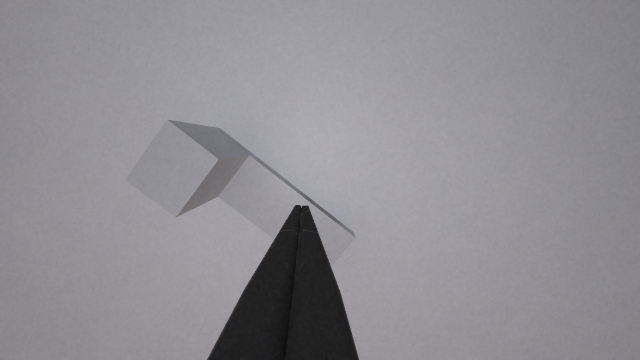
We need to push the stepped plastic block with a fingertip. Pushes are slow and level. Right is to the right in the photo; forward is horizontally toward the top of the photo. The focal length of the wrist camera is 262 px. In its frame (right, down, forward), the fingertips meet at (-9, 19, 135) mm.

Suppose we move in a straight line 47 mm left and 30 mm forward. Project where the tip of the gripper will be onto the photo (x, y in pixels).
(208, 157)

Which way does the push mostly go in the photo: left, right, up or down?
left

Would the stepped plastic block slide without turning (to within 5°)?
No

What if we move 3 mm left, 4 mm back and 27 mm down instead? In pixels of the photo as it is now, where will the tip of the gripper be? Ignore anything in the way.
(301, 210)

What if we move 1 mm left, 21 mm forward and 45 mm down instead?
(305, 167)
